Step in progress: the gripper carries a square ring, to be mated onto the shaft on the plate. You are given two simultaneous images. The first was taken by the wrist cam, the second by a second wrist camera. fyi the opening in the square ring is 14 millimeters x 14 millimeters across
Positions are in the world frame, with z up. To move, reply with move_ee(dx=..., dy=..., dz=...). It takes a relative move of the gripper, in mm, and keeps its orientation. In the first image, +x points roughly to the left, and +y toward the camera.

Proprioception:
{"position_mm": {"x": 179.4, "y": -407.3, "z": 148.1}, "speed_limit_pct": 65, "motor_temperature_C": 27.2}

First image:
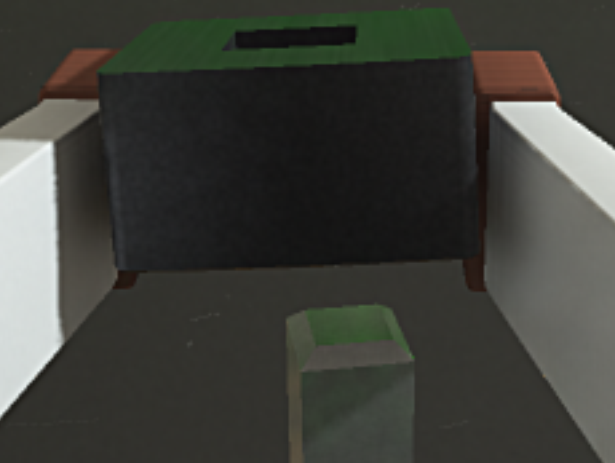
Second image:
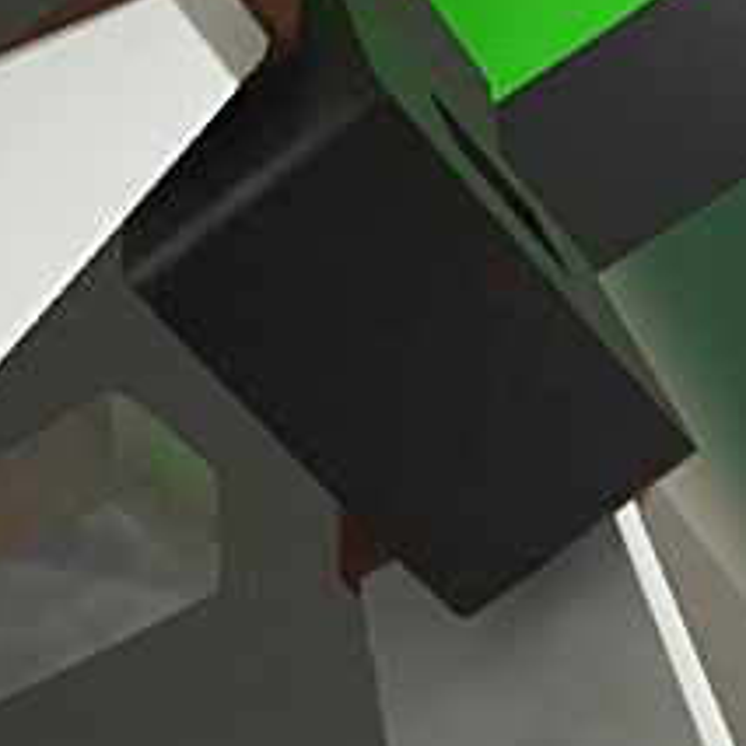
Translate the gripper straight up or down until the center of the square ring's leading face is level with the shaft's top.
move_ee(dx=0.0, dy=0.0, dz=-13.2)
